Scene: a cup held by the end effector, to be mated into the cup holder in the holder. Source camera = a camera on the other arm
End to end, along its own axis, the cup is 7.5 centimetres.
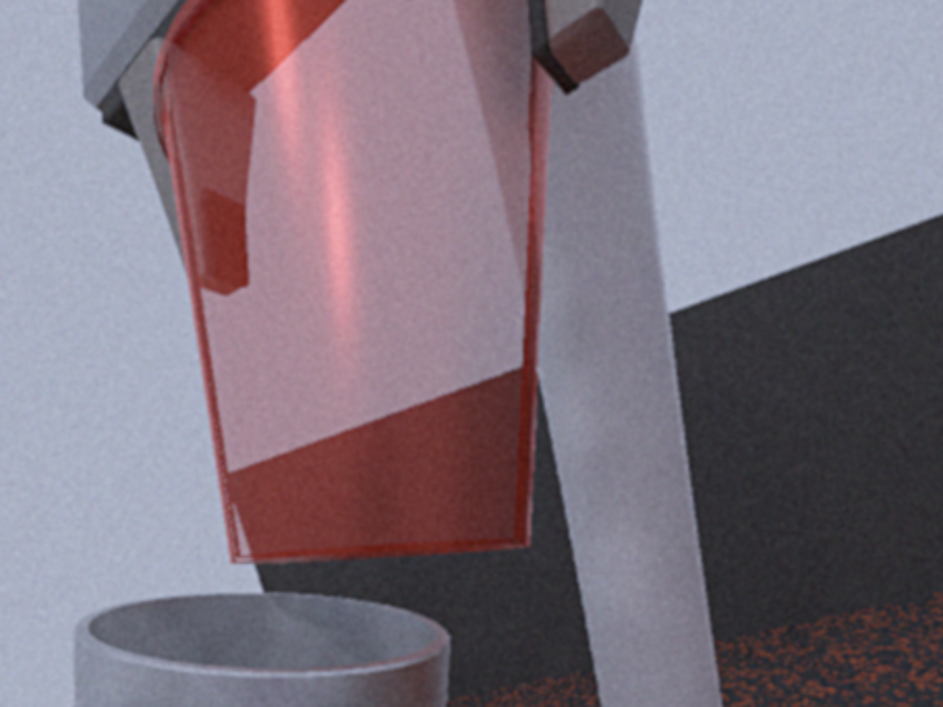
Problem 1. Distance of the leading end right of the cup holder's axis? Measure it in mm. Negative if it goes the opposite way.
18.0
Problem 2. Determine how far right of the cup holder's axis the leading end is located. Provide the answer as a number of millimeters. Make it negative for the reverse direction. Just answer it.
18.0
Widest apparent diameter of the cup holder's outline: 347 px
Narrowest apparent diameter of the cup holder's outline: 74 px
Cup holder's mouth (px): [262, 621]
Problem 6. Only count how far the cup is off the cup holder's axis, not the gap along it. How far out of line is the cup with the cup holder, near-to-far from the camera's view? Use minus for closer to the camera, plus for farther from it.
+7.3 mm
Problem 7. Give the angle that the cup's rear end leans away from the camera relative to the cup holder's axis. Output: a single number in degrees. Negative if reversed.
7
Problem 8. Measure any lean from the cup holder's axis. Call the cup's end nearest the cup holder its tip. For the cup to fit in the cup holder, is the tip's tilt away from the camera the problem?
No
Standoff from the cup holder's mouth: 10.6 mm
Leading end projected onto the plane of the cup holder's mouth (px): [370, 617]
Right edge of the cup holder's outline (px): [433, 628]
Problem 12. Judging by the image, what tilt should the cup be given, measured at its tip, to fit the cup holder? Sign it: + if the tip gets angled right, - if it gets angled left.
-5°
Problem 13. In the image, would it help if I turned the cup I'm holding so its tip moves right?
No
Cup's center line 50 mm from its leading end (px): [357, 260]
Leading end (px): [373, 555]
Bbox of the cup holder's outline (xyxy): [88, 594, 435, 668]
